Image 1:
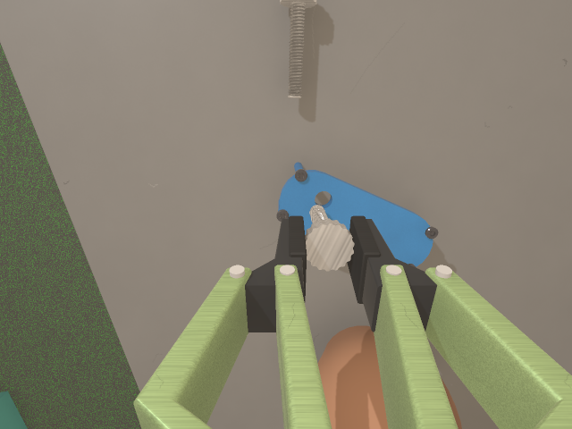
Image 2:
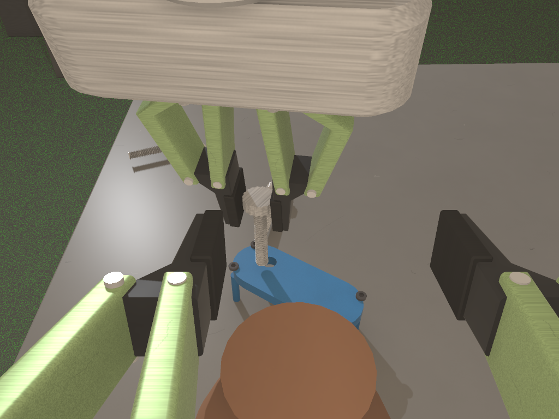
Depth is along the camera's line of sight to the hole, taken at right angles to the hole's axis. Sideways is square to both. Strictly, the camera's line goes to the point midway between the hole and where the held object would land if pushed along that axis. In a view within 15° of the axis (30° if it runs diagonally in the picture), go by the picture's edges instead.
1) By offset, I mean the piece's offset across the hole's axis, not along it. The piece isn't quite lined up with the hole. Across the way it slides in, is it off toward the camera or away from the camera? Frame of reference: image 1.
away
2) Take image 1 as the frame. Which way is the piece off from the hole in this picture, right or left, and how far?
Left, 6 mm
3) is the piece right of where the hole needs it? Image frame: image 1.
no
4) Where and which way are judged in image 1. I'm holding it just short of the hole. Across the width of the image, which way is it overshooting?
To the left.
